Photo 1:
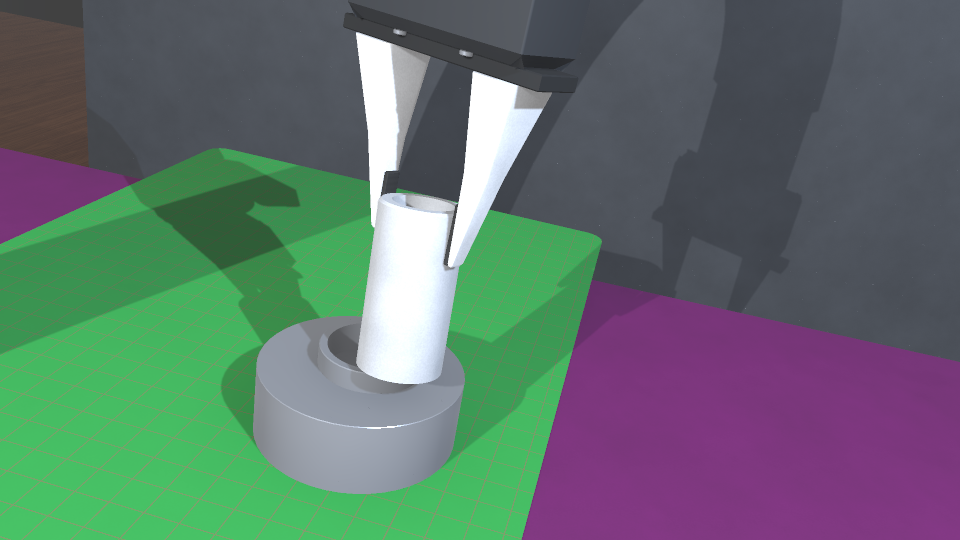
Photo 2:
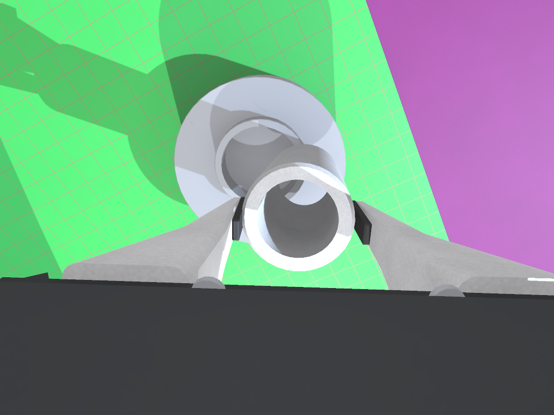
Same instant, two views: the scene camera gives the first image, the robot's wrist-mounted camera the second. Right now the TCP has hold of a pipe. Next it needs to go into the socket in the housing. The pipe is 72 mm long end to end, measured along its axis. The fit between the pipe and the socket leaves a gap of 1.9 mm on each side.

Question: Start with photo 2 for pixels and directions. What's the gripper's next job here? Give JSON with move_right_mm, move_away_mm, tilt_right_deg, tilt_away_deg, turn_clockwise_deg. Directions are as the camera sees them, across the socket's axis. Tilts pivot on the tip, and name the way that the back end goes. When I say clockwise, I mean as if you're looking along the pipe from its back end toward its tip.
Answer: {"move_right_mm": -22.4, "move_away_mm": -6.7, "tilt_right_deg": 5, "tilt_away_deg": 7, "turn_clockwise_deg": 0}
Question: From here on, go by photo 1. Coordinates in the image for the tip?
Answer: (399, 365)
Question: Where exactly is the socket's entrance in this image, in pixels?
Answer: (373, 345)
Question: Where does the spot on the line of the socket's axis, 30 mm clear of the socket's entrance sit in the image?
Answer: (380, 286)
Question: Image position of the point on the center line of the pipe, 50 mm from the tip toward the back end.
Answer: (416, 254)
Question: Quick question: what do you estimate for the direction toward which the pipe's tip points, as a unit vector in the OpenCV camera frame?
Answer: [-0.17, 0.95, 0.26]
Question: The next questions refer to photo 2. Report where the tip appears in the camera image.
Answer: (304, 180)
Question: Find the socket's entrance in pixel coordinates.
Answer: (260, 166)
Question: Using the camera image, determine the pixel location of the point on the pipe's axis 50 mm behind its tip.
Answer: (300, 203)
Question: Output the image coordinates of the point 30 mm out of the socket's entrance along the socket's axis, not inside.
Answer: (256, 184)
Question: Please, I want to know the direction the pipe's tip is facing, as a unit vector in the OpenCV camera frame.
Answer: [0.10, -0.26, 0.96]
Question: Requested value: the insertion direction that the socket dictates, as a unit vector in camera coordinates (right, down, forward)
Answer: [0.01, -0.38, 0.93]
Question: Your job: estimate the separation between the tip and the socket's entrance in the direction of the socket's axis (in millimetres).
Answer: 3.0 mm
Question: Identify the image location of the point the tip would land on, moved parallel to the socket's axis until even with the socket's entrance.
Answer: (303, 178)
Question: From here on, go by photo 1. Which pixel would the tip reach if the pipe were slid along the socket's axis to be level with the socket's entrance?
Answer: (398, 371)
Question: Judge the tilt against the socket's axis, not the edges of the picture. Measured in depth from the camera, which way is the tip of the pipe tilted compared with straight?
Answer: Toward the camera
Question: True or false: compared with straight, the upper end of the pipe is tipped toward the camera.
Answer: False
